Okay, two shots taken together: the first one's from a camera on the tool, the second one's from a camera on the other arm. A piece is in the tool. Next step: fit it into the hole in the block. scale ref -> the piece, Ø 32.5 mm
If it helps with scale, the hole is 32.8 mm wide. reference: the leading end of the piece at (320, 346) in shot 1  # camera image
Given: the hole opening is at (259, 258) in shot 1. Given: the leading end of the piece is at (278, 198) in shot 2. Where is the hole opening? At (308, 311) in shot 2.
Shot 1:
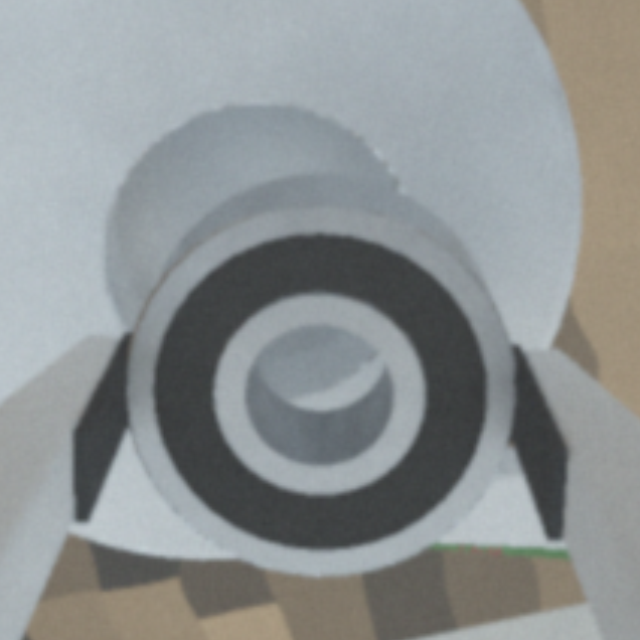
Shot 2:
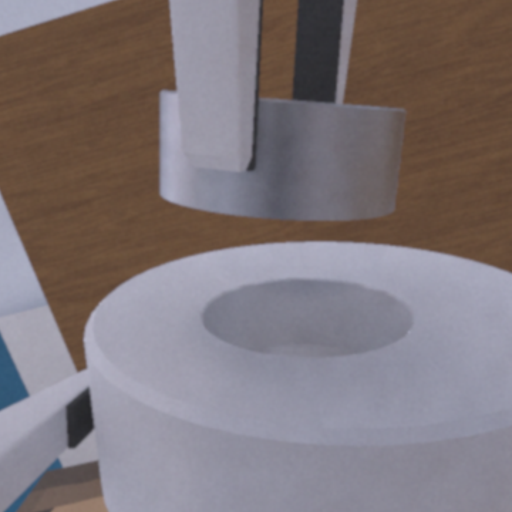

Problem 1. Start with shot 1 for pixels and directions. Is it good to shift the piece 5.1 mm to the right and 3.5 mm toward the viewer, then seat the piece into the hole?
Not yet. That move goes the wrong way. Swing the piece's rear end 3 degrees to the right and 3 degrees away from the viewer, pivoting on its leading end. Move the piece 5.1 mm to the left and 3.5 mm toward the viewer. Then slide it straight in.
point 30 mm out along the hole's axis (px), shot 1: (263, 360)
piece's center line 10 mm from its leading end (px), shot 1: (319, 383)
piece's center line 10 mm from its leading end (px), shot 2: (283, 124)
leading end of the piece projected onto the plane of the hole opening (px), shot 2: (278, 321)
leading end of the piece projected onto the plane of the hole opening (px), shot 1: (310, 285)
